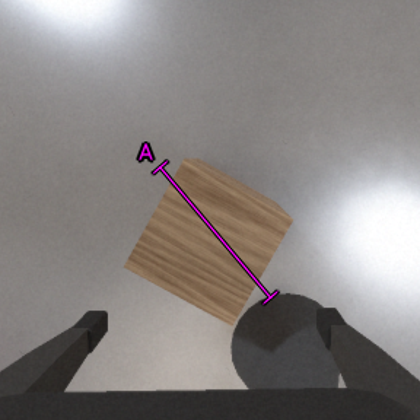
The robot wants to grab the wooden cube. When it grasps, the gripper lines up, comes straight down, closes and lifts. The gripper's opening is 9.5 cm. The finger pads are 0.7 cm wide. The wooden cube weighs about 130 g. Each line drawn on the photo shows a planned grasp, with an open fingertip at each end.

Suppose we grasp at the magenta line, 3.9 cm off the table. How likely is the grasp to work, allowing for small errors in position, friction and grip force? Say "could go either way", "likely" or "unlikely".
likely
